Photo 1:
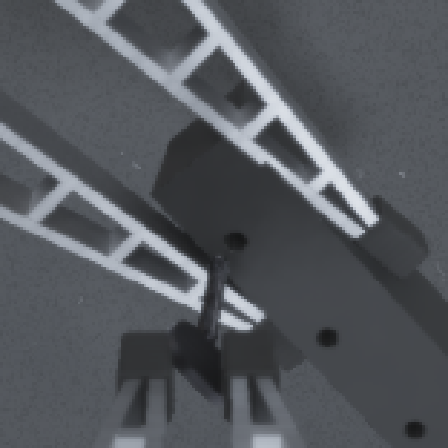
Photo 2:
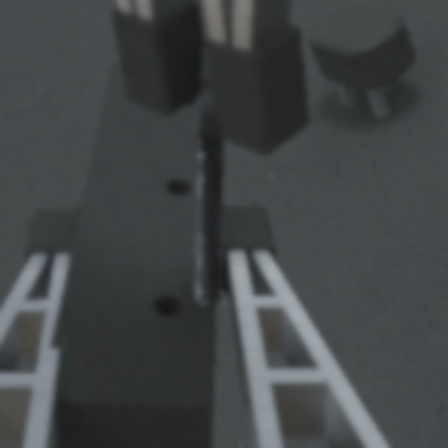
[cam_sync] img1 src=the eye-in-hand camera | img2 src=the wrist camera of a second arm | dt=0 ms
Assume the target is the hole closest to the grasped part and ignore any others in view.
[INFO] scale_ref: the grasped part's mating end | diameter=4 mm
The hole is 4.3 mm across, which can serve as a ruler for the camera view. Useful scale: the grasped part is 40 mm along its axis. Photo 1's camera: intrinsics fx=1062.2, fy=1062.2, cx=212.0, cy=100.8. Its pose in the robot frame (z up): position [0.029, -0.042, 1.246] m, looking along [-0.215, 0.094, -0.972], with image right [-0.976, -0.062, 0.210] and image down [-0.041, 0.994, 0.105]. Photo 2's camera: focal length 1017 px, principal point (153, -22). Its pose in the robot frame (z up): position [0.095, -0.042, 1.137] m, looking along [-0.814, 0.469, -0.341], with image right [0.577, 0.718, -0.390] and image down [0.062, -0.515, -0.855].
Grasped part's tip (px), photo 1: (219, 263)
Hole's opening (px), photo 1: (235, 242)
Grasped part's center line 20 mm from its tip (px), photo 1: (210, 317)
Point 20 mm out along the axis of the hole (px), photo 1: (228, 292)
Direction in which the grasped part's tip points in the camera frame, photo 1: [0.09, -0.36, 0.93]
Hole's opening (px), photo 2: (169, 304)
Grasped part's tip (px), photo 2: (207, 297)
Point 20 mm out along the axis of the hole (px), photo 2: (167, 193)
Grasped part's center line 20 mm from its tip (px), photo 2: (209, 185)
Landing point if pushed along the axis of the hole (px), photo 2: (207, 299)
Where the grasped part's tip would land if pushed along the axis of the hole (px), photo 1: (219, 262)
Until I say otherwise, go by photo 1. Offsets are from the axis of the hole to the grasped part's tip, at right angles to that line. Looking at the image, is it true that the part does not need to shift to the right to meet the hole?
No
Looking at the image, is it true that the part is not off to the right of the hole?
Yes
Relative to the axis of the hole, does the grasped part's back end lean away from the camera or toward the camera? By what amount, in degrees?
Away, 1 degree
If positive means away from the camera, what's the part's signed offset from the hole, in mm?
+5 mm
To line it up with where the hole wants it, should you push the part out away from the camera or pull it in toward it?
Pull in
